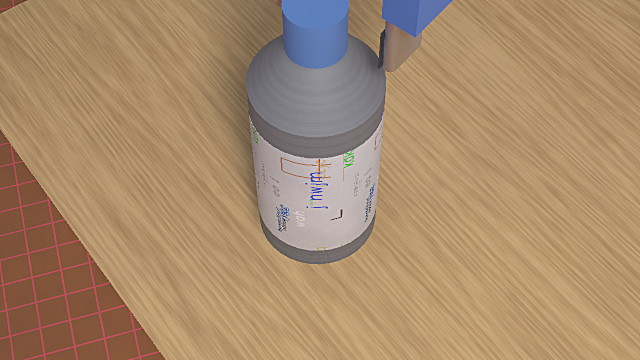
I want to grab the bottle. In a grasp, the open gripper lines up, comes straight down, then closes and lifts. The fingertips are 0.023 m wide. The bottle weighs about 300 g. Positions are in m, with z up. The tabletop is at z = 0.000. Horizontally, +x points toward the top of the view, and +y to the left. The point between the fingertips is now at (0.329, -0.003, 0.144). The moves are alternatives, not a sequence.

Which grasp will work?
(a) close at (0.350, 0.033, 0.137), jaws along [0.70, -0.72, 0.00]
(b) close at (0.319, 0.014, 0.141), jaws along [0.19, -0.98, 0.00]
(b)

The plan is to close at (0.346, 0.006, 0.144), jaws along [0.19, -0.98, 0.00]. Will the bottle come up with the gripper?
No

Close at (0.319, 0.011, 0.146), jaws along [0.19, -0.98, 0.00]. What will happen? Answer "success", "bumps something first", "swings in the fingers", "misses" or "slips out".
success

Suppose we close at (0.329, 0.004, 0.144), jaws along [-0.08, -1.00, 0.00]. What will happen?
It's held firmly, and lifts cleanly.

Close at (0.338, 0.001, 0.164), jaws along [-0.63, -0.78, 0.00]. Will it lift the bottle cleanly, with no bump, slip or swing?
No.

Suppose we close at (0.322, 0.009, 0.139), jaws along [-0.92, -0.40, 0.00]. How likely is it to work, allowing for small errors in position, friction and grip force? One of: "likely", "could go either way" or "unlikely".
likely

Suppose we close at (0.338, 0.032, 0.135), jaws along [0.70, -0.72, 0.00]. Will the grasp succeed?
No.
